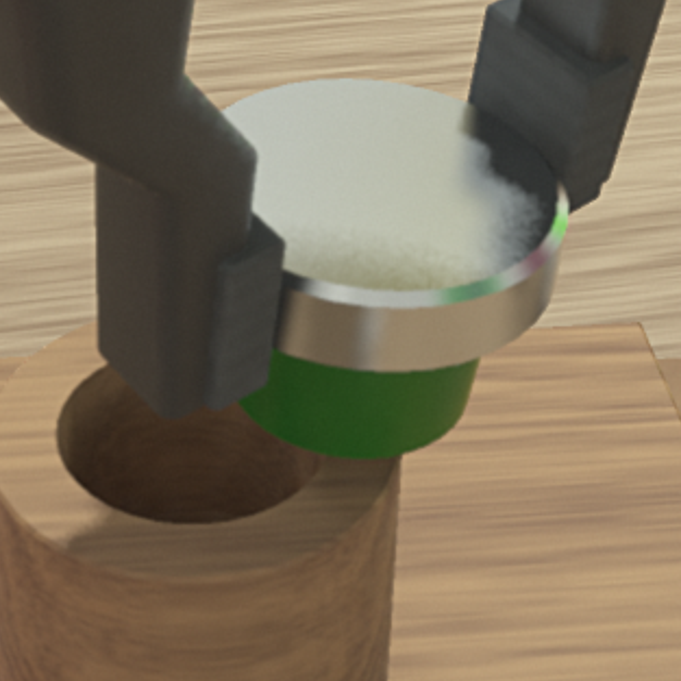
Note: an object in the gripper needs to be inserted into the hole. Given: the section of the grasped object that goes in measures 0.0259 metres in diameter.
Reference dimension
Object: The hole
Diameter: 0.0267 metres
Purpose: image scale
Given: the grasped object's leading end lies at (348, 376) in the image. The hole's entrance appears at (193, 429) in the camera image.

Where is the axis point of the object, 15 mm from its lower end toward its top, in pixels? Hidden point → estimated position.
(363, 253)
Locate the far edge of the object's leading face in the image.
(346, 301)
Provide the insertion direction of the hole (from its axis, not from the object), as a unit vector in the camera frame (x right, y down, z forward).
[-0.01, 0.86, 0.51]
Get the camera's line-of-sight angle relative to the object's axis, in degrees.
51
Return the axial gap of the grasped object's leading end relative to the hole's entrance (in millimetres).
2.9
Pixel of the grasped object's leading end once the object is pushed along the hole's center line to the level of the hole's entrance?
(347, 399)
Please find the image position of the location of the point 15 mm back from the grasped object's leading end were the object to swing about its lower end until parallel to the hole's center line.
(354, 251)
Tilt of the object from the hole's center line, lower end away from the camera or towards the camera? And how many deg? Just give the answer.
1 deg away
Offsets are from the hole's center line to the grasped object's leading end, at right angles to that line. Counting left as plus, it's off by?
-15.0 mm
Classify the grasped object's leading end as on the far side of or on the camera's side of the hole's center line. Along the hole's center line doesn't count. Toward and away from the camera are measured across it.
far side
